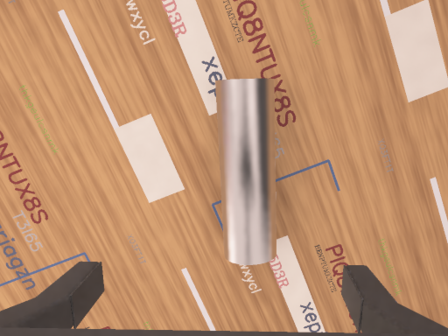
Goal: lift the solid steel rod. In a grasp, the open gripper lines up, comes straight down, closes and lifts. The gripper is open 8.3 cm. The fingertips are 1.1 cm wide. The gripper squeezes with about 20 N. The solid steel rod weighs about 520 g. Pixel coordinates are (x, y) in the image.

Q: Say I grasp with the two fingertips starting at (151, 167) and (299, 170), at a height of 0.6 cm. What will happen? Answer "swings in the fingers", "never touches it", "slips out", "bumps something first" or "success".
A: success
